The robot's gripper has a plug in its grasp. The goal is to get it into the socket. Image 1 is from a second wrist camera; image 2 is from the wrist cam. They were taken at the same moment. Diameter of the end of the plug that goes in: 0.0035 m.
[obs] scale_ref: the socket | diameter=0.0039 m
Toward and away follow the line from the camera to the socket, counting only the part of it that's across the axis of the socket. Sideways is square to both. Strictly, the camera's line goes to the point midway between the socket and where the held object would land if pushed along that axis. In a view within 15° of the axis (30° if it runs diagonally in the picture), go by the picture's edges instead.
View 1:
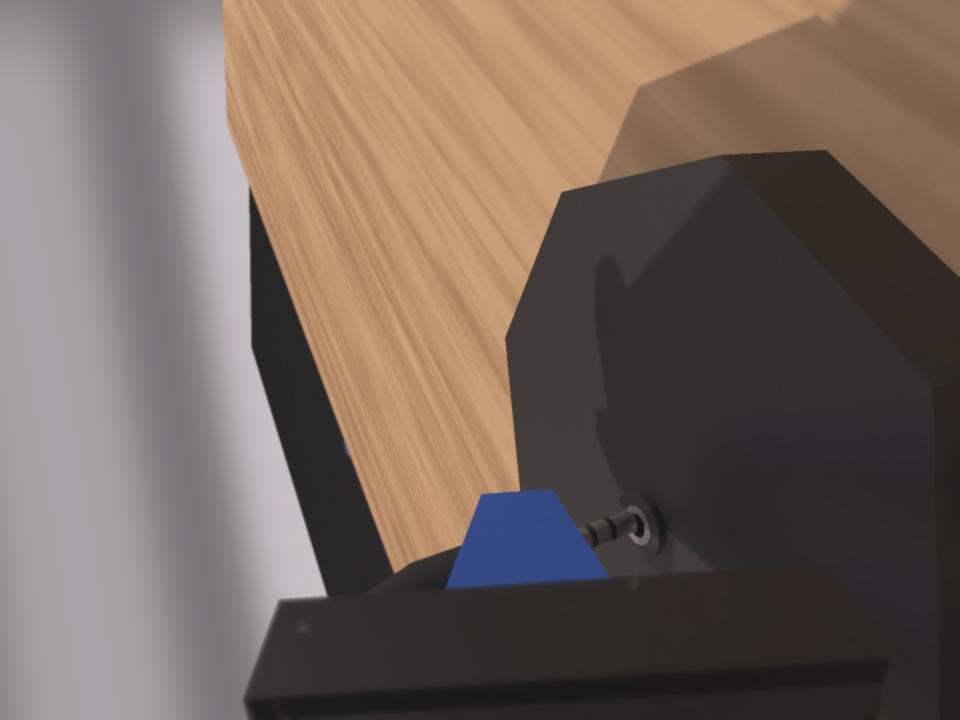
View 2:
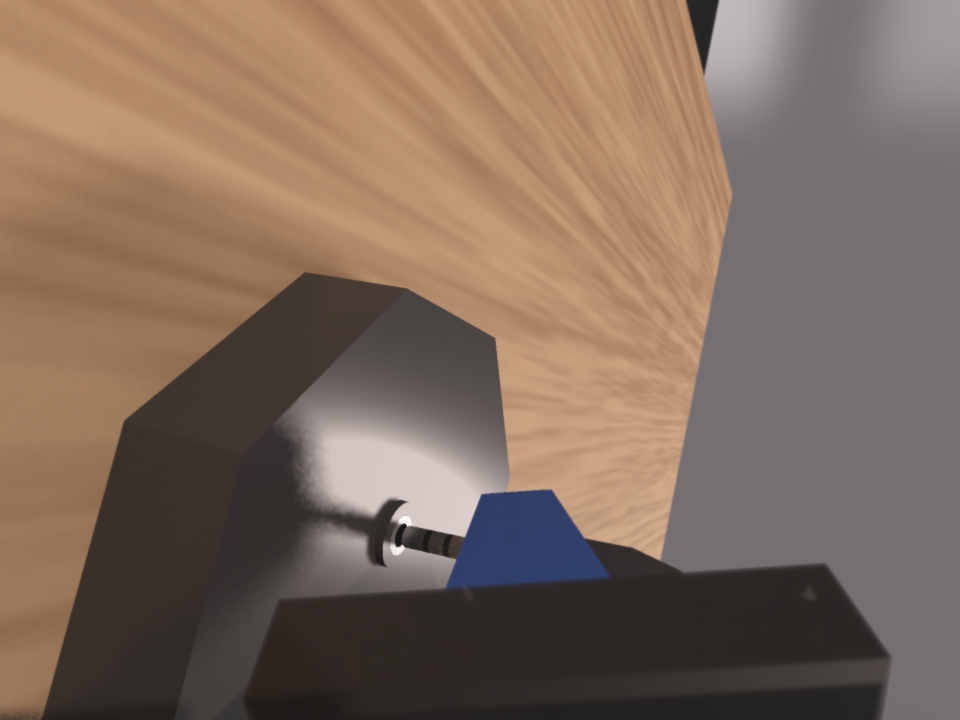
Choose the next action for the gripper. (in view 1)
Tilt the plug's tail end 3.2 degrees toward the top of the picture and 3.7 degrees toward the viewer, pivoting on its tip. Shift the plug 0.9 mm toward the bottom of the picture. Then slide it straight in.
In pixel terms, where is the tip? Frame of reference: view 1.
(633, 520)
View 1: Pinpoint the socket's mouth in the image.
(637, 525)
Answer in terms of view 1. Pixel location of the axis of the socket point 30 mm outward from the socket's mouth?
(464, 577)
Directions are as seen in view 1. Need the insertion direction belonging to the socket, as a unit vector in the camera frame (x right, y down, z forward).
[0.90, -0.15, 0.42]
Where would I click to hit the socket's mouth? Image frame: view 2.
(400, 535)
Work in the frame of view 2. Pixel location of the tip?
(404, 535)
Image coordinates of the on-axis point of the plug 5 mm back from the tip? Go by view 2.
(432, 542)
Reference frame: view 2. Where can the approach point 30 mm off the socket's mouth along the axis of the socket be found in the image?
(582, 591)
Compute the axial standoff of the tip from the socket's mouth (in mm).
0.3 mm
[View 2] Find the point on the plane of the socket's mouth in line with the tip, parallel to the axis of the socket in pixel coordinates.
(403, 535)
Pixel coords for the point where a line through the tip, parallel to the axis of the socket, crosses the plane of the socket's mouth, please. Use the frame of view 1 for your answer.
(634, 520)
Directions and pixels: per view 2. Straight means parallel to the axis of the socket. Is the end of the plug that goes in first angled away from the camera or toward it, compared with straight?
away
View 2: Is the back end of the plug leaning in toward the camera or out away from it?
toward
